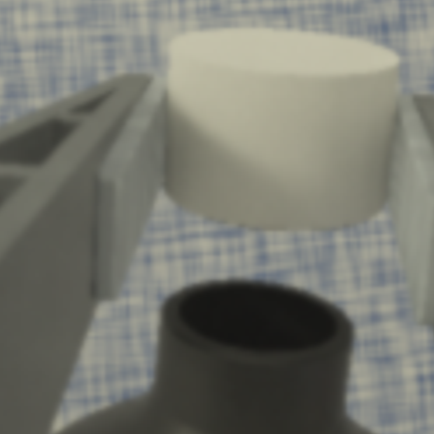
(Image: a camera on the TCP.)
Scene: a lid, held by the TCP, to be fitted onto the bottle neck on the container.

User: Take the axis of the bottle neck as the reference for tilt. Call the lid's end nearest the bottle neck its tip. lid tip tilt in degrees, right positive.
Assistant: 2
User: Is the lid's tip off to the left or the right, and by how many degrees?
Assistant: The right, 2°
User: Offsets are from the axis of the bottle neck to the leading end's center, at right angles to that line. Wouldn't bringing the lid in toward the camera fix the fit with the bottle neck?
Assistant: Yes
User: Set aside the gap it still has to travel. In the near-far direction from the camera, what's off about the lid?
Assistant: It's too far from the camera.
